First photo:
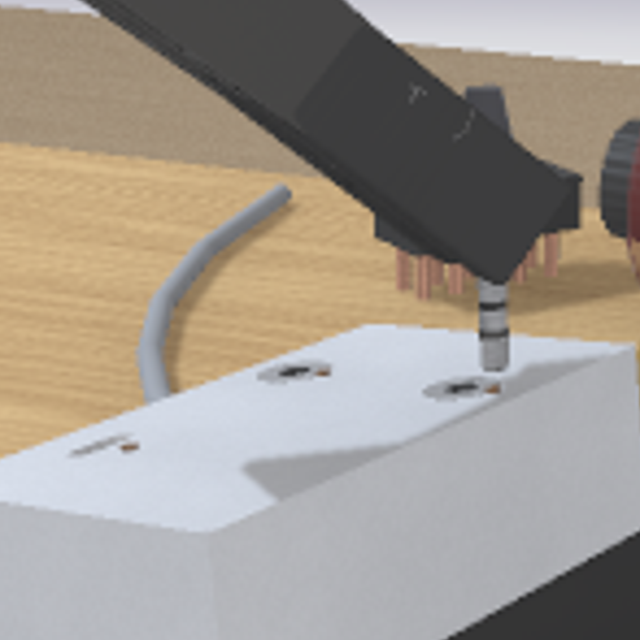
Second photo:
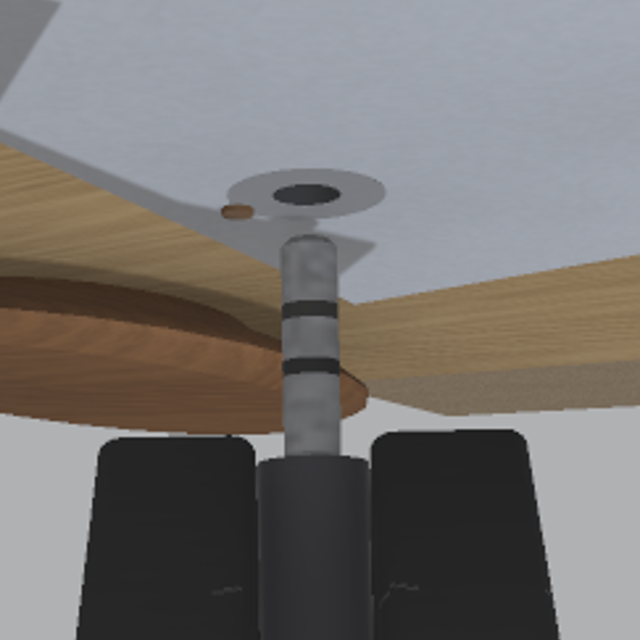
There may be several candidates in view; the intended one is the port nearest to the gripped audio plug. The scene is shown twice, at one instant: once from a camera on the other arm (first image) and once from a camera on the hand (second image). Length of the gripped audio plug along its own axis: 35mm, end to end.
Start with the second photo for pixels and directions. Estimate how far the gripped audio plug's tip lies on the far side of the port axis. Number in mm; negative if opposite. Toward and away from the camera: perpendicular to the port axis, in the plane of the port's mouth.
5

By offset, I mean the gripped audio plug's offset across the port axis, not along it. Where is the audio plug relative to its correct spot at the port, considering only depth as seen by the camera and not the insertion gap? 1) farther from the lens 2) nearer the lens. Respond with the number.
1

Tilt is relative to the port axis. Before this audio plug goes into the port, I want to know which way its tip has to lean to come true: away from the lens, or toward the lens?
Away from the lens

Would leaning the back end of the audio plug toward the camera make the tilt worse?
No
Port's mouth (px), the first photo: x=461, y=388
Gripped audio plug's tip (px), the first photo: x=495, y=369
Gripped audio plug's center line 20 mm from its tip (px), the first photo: x=488, y=208
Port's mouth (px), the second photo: x=306, y=194
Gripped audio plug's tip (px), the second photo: x=308, y=239
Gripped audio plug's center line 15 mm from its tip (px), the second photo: x=313, y=479
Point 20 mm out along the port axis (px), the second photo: x=313, y=522
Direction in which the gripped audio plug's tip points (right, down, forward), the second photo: [-0.02, -0.99, 0.11]
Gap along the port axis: 1 mm
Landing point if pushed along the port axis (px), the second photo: x=308, y=217
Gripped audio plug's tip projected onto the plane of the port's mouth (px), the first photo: x=496, y=380
